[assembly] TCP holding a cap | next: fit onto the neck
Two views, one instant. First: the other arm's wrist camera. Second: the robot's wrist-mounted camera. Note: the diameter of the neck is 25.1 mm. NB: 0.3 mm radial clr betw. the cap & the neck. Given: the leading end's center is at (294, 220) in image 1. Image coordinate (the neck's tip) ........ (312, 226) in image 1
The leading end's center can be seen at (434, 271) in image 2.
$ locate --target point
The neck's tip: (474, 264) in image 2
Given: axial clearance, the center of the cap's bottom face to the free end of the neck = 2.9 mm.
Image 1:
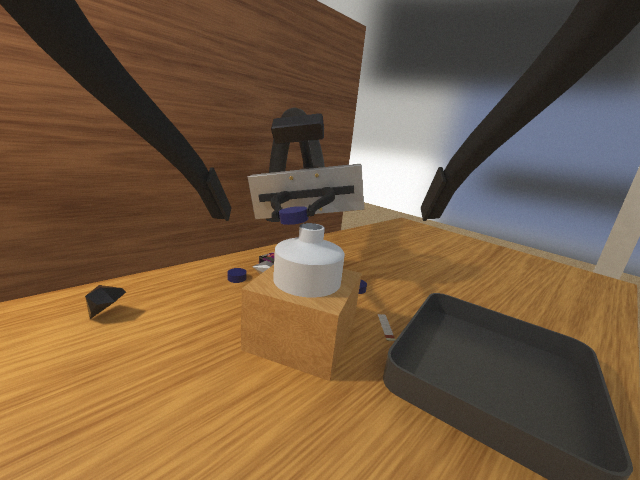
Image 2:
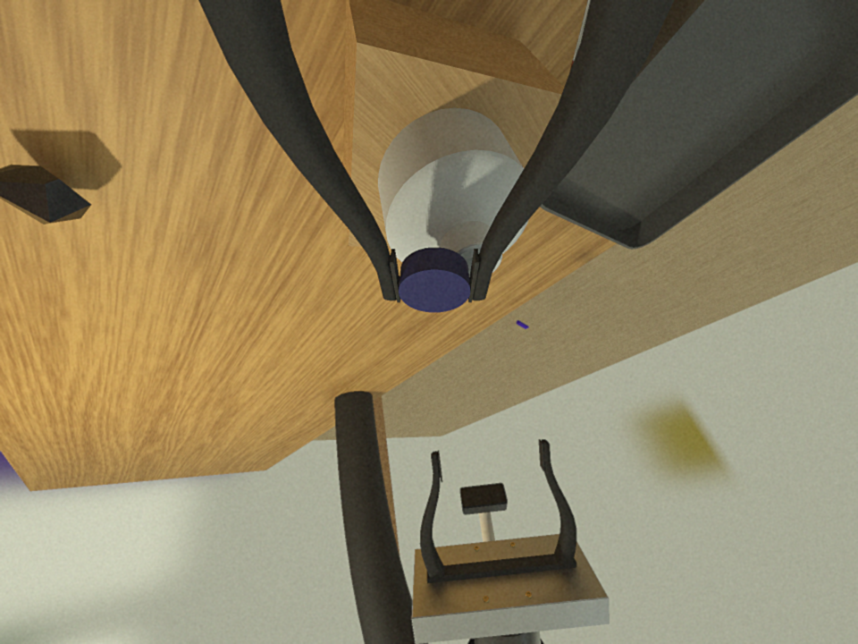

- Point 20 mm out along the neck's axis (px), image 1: (313, 206)
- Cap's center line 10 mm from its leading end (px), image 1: (293, 211)
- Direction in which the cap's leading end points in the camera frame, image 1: [0.11, 0.94, 0.32]
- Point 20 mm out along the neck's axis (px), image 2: (487, 301)
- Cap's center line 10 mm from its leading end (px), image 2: (434, 290)
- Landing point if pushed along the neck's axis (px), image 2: (433, 266)
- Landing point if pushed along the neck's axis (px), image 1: (294, 223)

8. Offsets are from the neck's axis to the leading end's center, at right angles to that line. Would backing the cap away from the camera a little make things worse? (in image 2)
No

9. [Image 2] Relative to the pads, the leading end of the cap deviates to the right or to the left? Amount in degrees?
0°

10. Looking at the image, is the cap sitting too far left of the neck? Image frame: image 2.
Yes

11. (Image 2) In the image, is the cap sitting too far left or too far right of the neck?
Left

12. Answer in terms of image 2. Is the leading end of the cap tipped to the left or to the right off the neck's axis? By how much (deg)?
Right, 11°

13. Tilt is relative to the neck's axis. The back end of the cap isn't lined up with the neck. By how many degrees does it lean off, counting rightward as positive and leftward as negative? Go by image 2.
-11°

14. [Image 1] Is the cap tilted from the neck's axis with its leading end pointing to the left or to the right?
Right

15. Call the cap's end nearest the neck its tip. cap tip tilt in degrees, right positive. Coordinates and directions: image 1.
12
